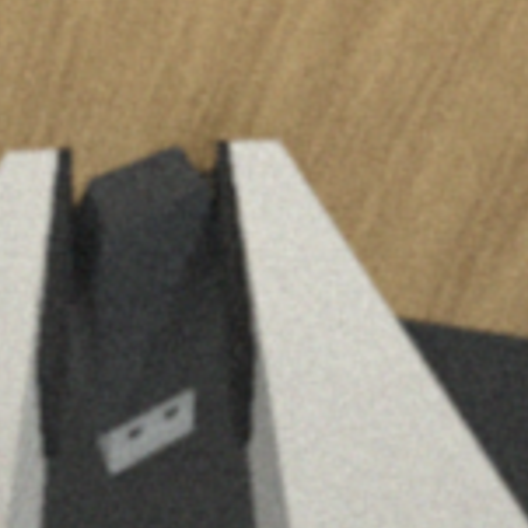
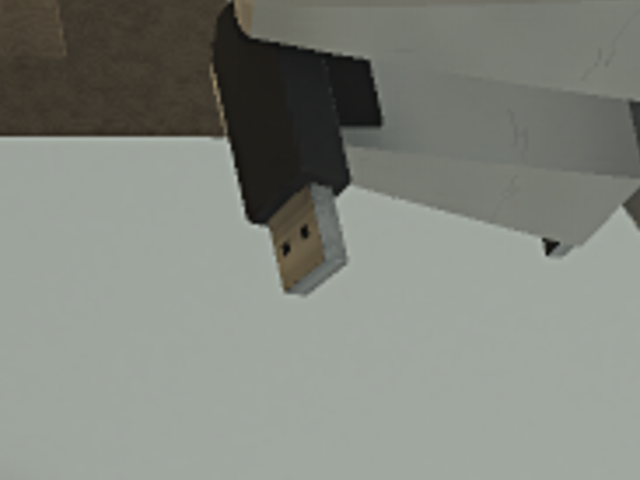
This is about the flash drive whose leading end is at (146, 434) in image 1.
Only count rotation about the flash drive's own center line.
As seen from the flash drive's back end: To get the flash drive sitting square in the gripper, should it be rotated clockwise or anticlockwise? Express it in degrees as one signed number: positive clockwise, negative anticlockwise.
24
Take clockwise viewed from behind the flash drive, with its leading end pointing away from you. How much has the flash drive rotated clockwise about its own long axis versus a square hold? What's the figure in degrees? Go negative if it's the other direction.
-24
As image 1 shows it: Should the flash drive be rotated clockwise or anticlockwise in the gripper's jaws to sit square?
clockwise
